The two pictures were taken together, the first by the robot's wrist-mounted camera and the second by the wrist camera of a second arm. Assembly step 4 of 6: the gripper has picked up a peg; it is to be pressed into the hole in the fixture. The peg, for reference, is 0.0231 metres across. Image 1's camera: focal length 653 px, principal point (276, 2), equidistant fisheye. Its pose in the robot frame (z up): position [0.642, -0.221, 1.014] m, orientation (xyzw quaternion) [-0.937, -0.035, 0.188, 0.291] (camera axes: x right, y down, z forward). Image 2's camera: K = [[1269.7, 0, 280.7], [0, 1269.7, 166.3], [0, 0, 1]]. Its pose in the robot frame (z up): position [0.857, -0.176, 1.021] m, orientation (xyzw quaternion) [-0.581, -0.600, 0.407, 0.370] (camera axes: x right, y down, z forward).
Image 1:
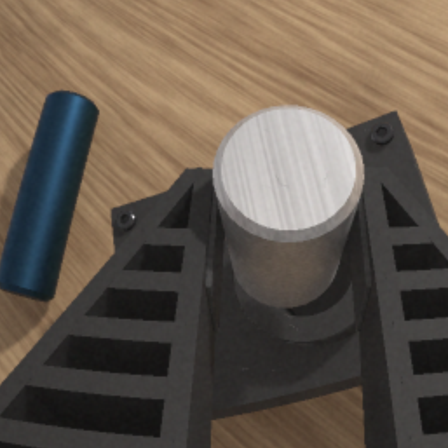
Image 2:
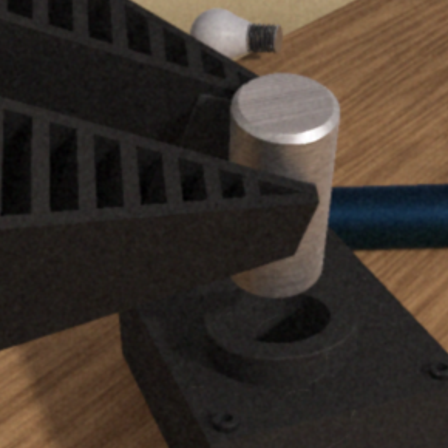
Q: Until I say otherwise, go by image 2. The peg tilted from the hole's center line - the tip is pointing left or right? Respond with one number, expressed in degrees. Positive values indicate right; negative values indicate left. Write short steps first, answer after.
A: Tip at (273, 265)
30 mm back along its center line: (280, 172)
If it were straight, that would be at (269, 148)
The difference has a component of 10.6 px right
At about 4.45 px/mm, that's 10.6 / 4.45 = 2.4 mm
Its rear end leans asin(2.4 / 30) = 5° that way, so its tip points left
So: -5

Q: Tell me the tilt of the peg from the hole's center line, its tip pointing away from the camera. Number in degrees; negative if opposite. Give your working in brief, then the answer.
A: If it were straight, the peg would be seen about 62° from end-on
It's seen about 43° from end-on
Its rear end leans 62 - 43 = 19° towards the camera, so its tip points away from the camera
So: 19

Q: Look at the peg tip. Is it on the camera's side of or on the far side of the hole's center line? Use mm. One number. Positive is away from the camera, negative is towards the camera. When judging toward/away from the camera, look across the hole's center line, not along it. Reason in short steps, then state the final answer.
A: Image 2: tip at (273, 265), hole at (280, 316)
Image 1: tip at (284, 258), hole at (304, 266)
Let g be the gap along the axis, d the offset away from image 2's camera, and s the offset to the right in image 2
s ≈ -1.2 mm
In image 2 it looks 12.1 mm out along the axis: 0.87 g + 0.5 d = 12.1
In image 1 it looks 4.5 mm out along the axis: 0.36 g + 0.79 d + 0.49 s = 4.5
Solving: g = 13.8 mm, d = 0.1 mm
So: 0.1
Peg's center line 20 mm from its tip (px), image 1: (286, 229)
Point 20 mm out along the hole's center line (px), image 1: (276, 247)
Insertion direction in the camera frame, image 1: [0.33, 0.56, 0.76]
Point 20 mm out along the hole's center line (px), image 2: (277, 242)
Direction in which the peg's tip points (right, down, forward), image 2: [-0.06, 0.74, 0.67]
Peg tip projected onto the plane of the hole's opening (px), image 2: (275, 316)
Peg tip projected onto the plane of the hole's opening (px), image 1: (303, 271)

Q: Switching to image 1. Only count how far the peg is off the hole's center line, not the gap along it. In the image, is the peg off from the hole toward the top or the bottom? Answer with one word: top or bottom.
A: bottom

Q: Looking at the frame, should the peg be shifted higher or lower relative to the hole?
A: Higher
